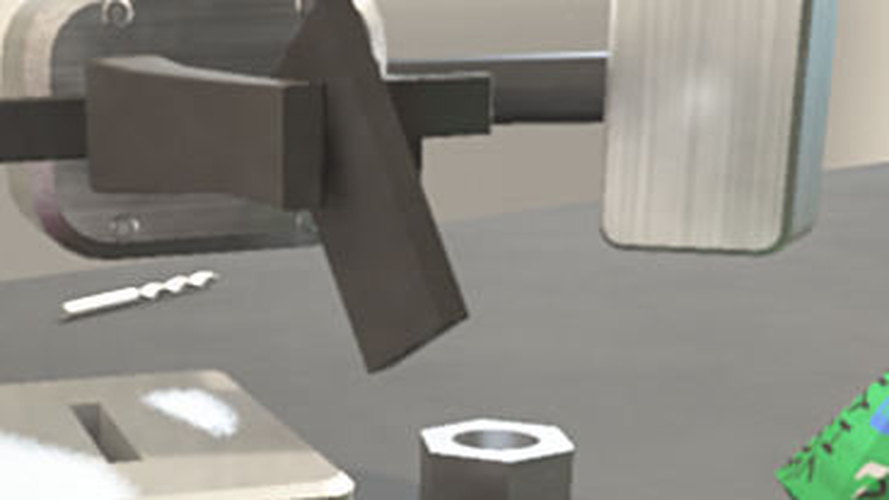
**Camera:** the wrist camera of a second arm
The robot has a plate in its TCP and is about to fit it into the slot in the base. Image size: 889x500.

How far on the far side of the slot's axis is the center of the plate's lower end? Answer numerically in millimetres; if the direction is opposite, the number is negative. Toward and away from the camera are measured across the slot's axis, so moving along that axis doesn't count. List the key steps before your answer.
Leading end at [415, 348], slot at [103, 430]
Gap along the axis ≈ 8.4 mm
Pushed straight in, it lands at [414, 409]
Its miss has a component of 17.5 px away from the camera
Scale that way ≈ 1.82 px/mm
Offset = 17.5 / 1.82 = 9.6 mm
Answer: 9.6
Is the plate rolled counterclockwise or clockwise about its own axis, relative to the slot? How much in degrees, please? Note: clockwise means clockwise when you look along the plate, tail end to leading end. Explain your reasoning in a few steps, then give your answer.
Across its leading end, its midline runs from [402, 352] to [428, 344]
Matched to the slot, that would run from [402, 352] to [429, 344]
So it's rolled about 1° counterclockwise
Answer: counterclockwise, 1°
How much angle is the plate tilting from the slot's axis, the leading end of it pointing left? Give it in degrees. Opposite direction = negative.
-19
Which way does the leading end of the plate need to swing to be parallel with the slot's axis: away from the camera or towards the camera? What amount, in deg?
away, 19°
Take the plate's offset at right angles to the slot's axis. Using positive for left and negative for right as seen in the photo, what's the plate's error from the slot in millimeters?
-41.7 mm
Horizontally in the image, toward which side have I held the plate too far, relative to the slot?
The right.
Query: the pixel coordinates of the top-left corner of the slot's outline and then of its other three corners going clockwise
[68, 404], [99, 402], [143, 460], [107, 463]
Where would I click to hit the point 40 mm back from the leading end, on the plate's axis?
[316, 74]
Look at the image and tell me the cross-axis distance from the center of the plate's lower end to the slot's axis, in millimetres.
42.8 mm
